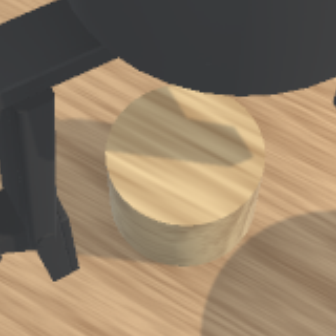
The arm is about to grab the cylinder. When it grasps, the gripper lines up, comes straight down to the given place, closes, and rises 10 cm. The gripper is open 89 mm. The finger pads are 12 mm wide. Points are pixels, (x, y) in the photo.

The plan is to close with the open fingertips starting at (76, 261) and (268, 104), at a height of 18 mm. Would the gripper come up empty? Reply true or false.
false
